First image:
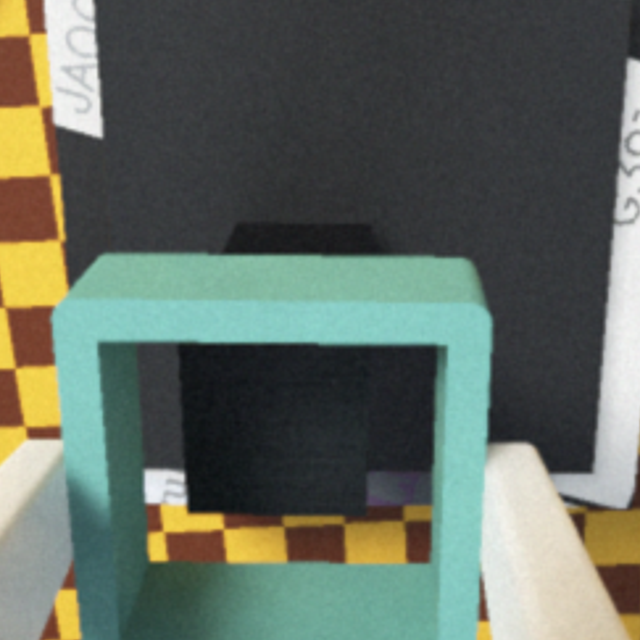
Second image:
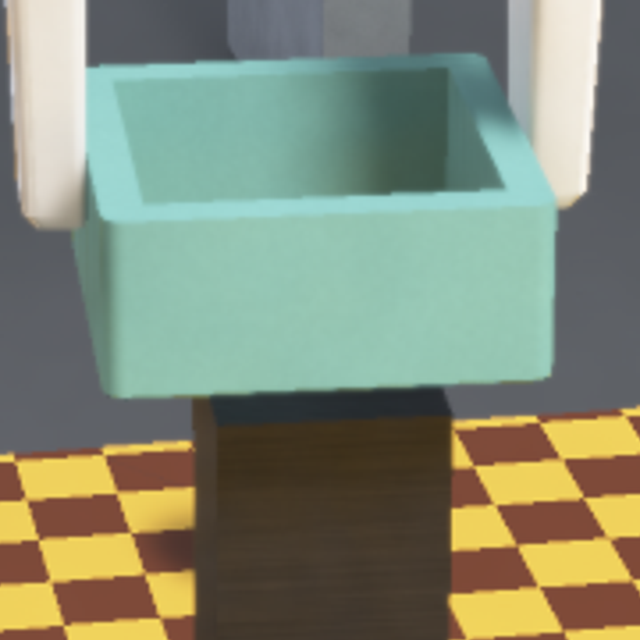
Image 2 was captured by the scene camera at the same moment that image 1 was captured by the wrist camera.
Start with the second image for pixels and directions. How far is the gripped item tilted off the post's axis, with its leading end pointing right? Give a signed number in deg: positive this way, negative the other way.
0

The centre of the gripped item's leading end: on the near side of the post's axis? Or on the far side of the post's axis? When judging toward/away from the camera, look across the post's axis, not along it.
near side

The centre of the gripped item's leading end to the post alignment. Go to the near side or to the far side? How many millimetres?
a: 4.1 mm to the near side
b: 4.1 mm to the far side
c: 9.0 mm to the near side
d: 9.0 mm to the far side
b

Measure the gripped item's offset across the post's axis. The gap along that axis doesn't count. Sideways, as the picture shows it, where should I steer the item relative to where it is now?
Further right

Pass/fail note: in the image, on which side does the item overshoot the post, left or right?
Left
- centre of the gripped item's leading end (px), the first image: (288, 433)
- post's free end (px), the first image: (275, 432)
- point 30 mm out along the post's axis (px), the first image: (252, 546)
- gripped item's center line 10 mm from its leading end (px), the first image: (281, 468)
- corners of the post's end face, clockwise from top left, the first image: (177, 343), (369, 345), (367, 516), (186, 514)
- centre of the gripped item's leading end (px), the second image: (301, 303)
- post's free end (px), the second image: (319, 372)
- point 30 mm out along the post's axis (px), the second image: (320, 93)
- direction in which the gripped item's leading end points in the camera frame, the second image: [0.01, 0.95, 0.32]
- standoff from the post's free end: 9.3 mm
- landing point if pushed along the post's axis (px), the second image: (301, 389)
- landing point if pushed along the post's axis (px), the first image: (293, 404)
